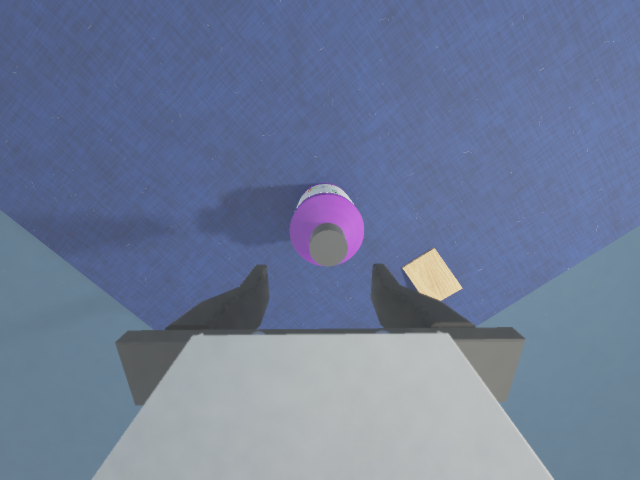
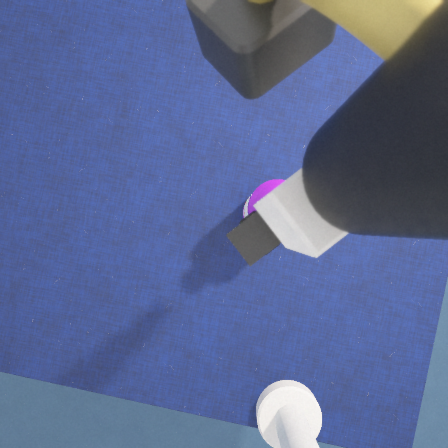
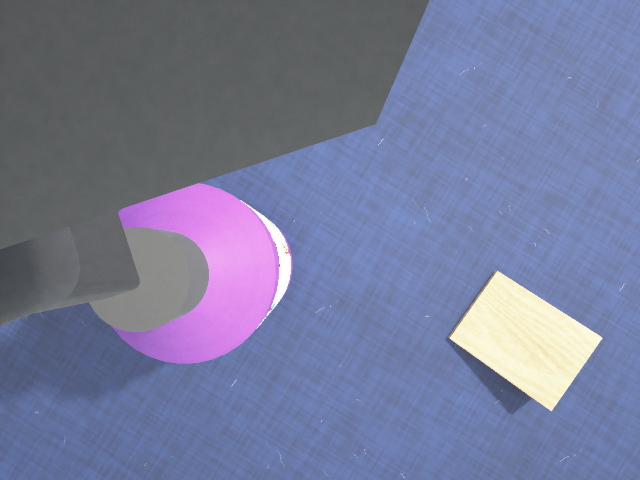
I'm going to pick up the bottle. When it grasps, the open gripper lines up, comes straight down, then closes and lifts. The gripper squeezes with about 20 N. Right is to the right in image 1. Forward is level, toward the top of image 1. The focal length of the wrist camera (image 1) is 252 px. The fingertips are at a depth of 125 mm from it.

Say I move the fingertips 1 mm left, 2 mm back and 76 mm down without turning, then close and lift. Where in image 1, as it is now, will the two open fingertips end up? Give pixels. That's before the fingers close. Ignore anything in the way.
(286, 238) and (351, 238)

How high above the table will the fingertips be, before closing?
121 mm

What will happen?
It's held firmly, and lifts cleanly.

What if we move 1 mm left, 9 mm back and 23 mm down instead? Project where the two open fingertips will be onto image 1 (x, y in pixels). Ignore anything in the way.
(274, 278) and (360, 277)

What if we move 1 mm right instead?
(270, 282) and (373, 282)
